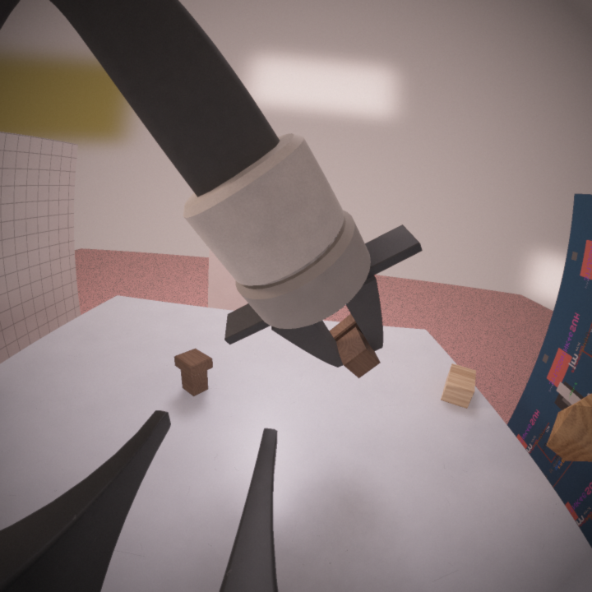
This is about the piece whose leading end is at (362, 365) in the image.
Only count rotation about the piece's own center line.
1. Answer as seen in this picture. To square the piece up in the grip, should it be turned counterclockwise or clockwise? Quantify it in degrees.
Clockwise, 12°
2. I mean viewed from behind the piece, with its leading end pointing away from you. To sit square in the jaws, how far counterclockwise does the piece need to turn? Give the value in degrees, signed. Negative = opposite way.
12
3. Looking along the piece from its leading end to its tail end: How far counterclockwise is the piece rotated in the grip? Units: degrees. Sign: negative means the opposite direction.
12
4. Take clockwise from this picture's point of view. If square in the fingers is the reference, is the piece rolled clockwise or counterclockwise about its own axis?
Counterclockwise
